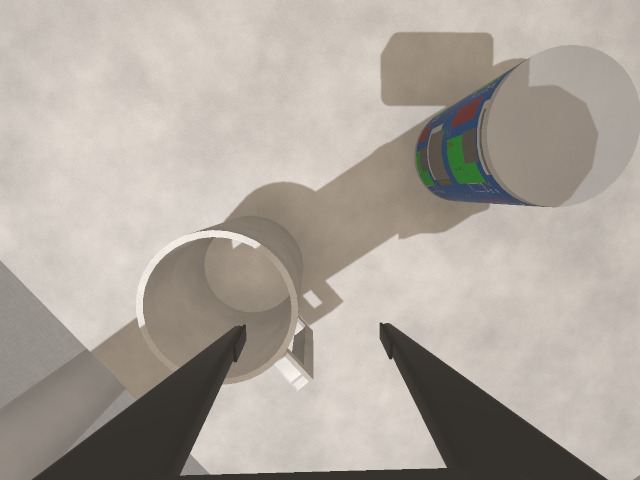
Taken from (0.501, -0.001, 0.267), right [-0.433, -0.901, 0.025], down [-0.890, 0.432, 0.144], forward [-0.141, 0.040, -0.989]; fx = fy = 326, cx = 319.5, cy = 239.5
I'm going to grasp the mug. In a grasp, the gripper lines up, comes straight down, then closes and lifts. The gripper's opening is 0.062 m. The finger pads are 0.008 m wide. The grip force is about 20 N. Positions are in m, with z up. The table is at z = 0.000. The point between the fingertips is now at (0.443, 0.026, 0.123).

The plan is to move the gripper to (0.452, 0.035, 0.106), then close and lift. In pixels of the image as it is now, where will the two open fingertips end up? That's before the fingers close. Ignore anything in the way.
(230, 310) and (351, 308)

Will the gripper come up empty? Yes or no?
Yes

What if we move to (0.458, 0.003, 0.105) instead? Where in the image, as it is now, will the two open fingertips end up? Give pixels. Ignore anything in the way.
(280, 274) and (401, 272)

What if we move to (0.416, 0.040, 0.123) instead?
(246, 392) and (376, 390)
